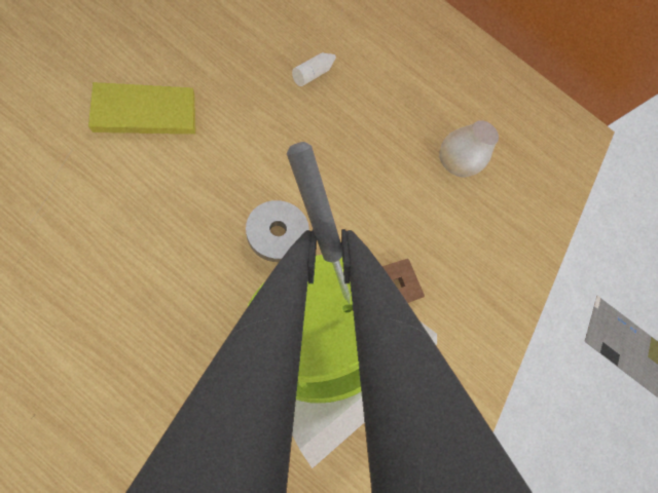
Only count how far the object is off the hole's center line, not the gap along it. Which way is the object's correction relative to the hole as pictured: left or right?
Left

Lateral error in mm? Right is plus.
1.6 mm

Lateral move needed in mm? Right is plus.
-1.6 mm

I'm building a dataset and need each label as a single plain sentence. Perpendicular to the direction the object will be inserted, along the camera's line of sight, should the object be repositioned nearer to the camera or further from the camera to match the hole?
It should be repositioned further from the camera.

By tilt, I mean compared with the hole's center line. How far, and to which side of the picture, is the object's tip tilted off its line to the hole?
4° to the right

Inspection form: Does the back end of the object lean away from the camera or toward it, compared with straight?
The back end leans 5° away from the camera.
